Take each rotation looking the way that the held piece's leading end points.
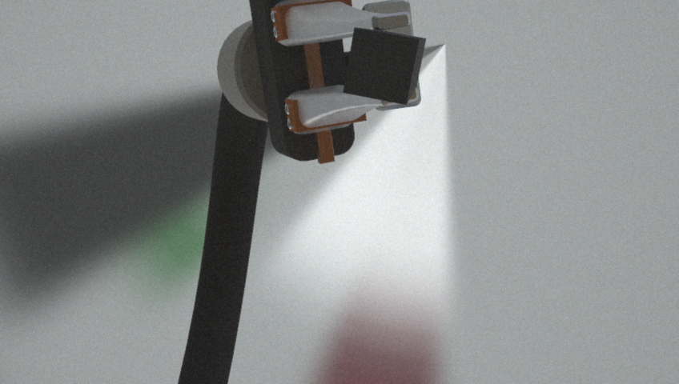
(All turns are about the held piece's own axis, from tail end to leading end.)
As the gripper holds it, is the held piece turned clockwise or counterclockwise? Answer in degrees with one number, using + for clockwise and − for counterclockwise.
-18
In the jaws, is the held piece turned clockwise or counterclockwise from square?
counterclockwise
